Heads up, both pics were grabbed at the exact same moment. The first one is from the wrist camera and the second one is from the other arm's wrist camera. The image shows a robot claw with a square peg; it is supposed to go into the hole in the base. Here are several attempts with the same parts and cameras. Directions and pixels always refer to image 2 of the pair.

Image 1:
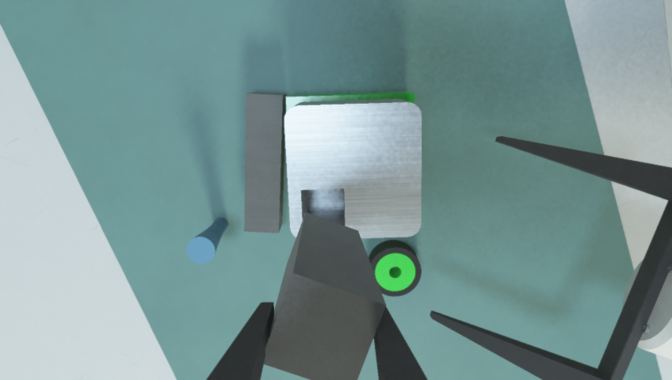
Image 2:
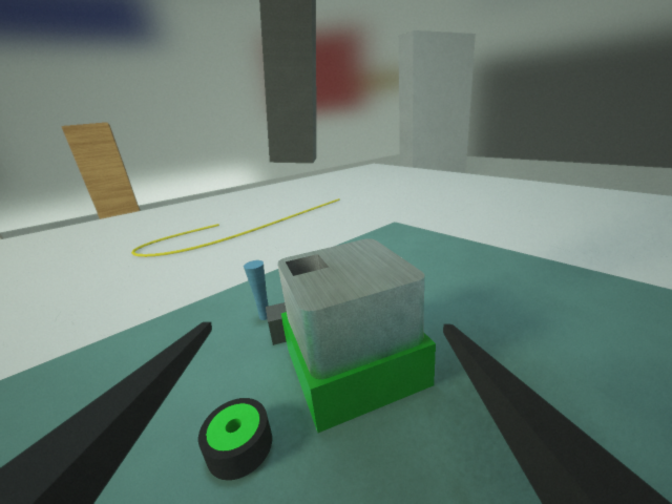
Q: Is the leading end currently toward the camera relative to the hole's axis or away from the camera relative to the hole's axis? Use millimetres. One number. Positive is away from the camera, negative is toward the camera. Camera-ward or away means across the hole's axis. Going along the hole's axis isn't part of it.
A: -1.1

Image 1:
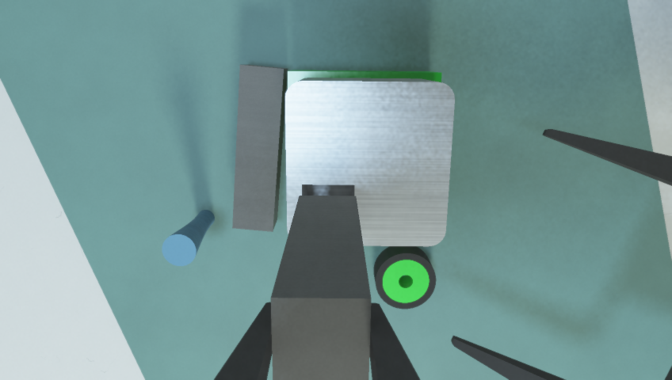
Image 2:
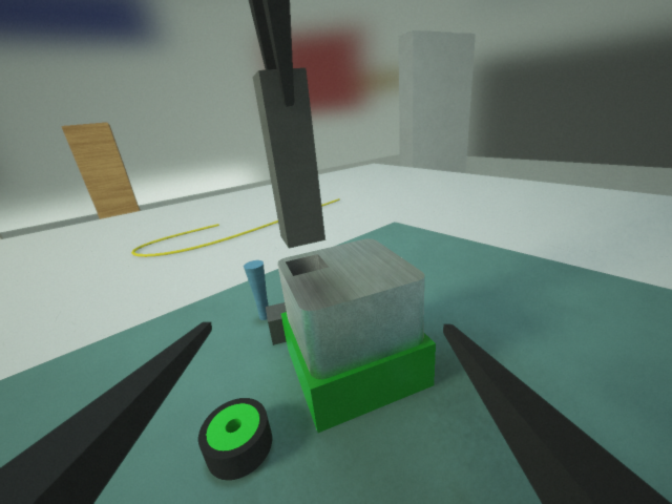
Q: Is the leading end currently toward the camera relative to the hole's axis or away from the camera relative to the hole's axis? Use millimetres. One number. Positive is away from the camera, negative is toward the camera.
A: 0.0

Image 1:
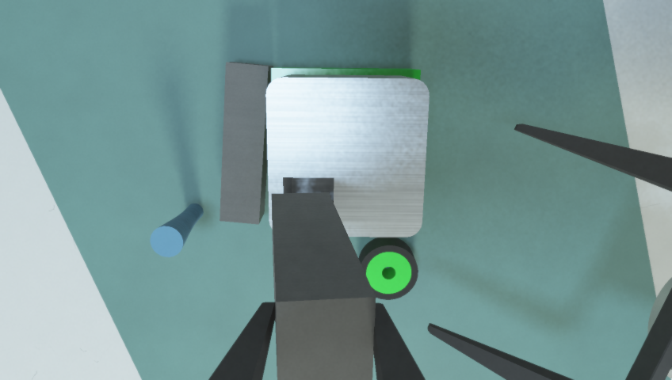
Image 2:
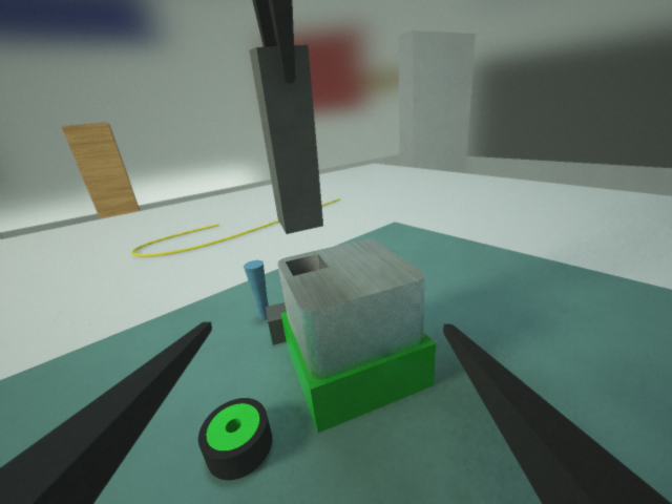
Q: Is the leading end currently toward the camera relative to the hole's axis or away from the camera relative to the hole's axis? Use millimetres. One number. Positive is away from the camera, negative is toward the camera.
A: 1.9

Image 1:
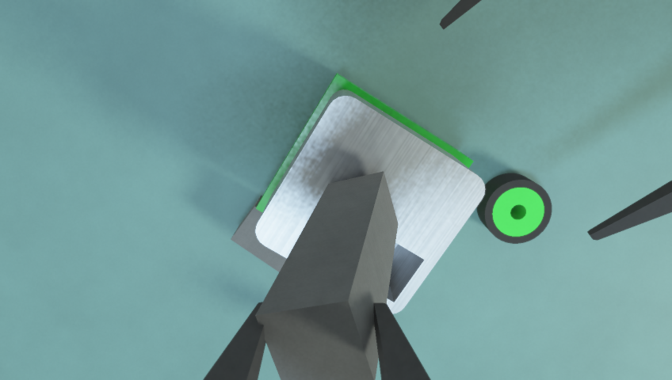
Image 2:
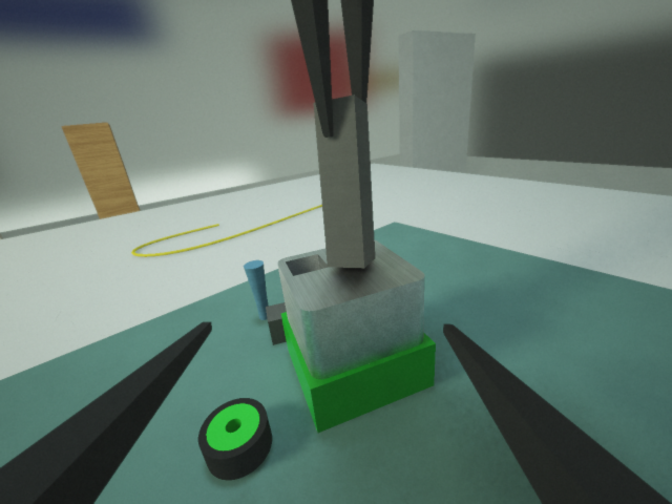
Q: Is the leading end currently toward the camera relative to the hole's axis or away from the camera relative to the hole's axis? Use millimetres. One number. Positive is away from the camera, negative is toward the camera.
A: -12.1

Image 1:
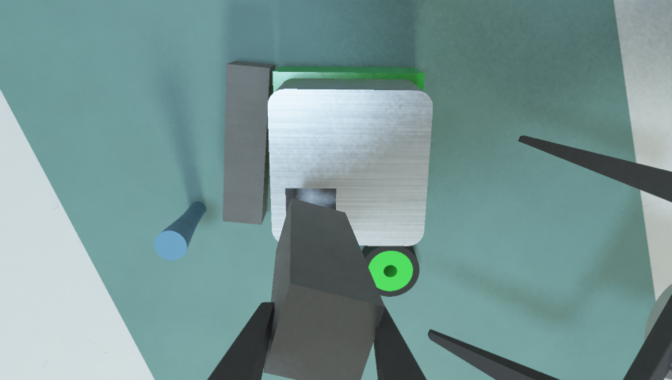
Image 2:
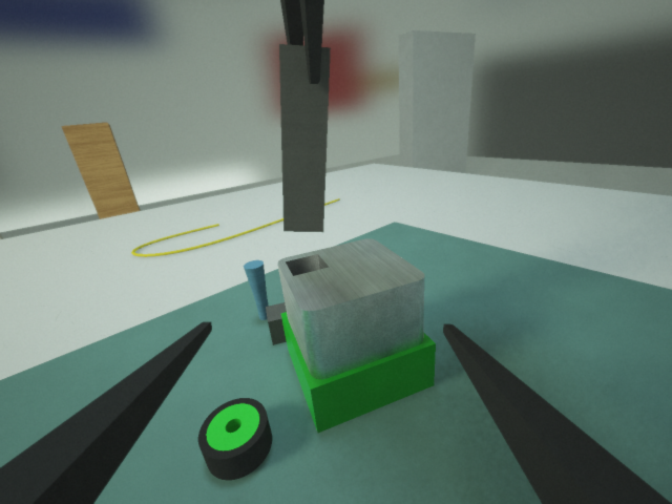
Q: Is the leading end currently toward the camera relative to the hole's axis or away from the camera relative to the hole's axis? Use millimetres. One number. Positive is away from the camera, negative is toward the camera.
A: -0.9
